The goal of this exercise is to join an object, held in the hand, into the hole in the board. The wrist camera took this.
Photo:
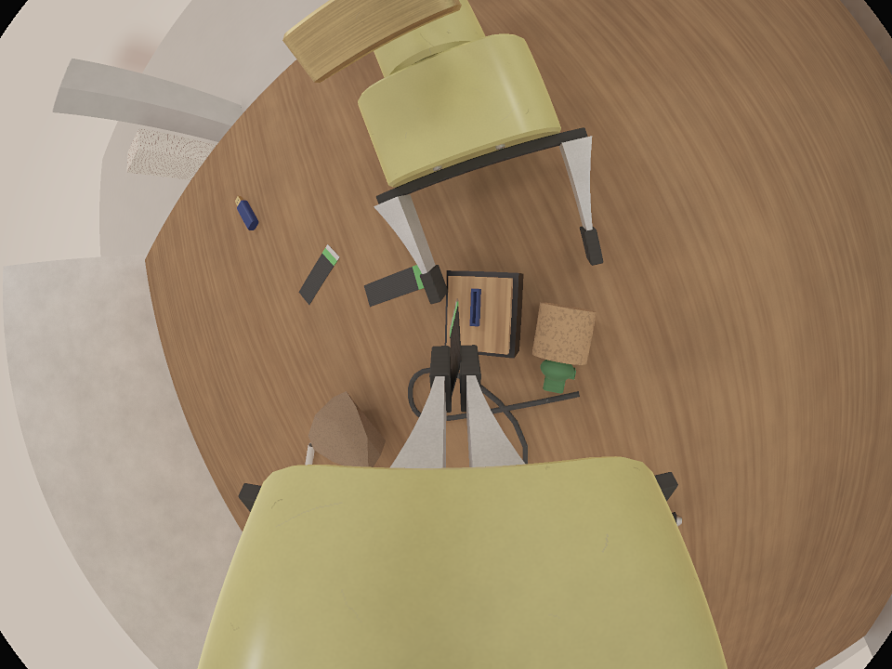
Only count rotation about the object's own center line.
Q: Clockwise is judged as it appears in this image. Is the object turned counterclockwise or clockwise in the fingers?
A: clockwise
